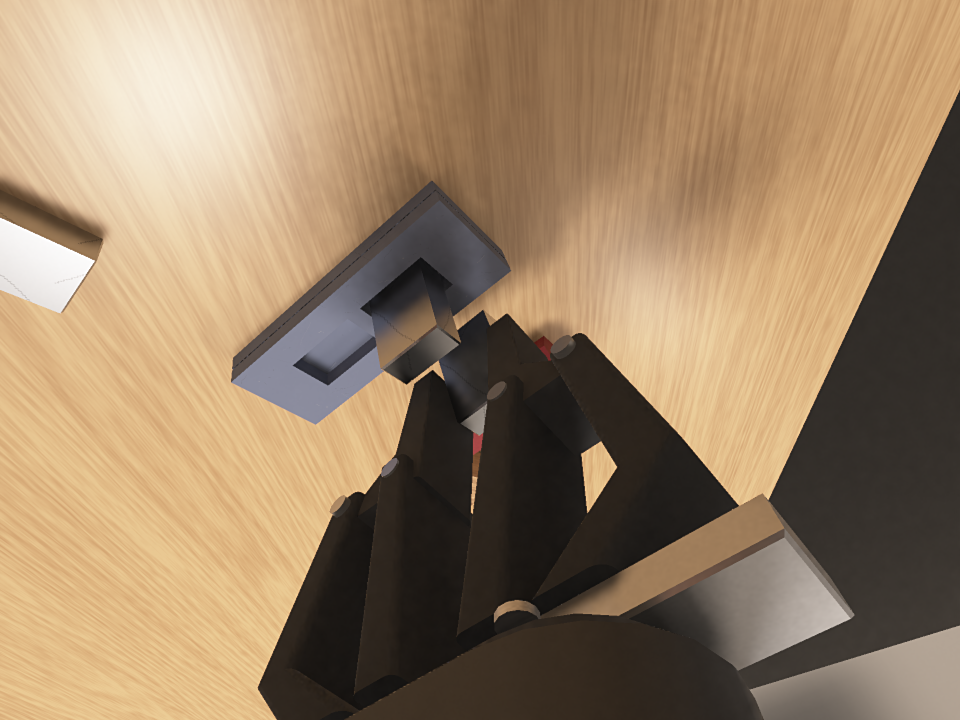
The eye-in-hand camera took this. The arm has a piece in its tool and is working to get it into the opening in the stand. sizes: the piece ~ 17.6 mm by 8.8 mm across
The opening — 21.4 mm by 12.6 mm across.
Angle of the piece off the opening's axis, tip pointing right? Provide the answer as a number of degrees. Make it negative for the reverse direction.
-1

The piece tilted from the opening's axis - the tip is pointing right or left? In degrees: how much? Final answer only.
left, 1 deg

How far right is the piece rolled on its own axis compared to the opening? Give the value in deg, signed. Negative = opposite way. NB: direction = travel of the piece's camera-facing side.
0

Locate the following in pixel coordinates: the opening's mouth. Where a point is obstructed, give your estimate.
(337, 353)

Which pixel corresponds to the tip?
(468, 335)

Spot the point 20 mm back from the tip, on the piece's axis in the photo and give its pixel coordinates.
(487, 386)

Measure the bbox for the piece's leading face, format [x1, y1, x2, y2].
[436, 310, 499, 359]

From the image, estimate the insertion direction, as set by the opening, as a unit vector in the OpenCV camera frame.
[-0.23, -0.68, 0.69]

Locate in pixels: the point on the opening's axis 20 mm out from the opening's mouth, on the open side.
(342, 408)

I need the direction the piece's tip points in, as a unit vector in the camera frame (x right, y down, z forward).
[-0.26, -0.68, 0.69]

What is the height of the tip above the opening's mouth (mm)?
3 mm

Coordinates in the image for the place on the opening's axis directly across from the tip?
(337, 360)

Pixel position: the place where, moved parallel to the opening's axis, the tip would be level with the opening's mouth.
(466, 329)
